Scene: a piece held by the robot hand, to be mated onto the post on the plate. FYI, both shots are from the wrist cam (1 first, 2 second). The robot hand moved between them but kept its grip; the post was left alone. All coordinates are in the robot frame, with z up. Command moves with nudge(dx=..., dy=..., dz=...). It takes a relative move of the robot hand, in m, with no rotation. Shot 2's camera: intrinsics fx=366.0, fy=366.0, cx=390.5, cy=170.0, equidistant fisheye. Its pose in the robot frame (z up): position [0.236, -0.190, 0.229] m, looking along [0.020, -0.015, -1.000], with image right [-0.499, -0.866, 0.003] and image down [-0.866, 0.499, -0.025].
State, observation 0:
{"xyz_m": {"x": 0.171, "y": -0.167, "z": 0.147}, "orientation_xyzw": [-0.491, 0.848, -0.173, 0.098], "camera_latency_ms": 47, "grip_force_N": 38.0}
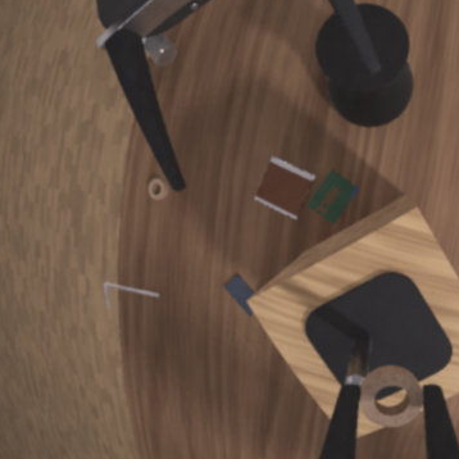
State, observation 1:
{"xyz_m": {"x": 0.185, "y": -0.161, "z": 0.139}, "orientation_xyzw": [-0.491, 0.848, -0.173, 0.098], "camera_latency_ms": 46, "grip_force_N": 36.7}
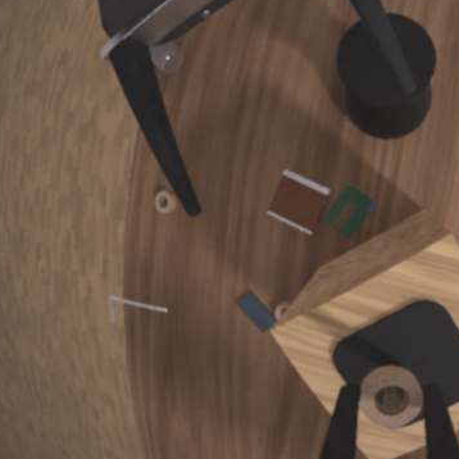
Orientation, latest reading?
[-0.491, 0.848, -0.173, 0.098]
